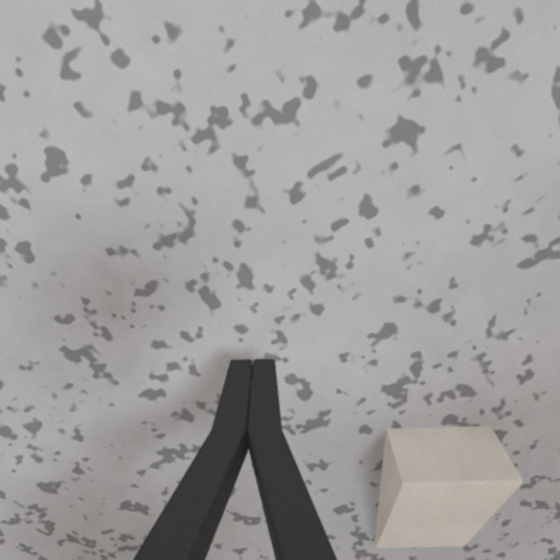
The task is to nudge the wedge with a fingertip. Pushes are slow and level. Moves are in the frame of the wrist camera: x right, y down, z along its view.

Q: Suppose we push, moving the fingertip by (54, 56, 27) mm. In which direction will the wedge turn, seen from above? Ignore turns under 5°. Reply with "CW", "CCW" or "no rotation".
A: no rotation

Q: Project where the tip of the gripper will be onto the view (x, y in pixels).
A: (404, 508)
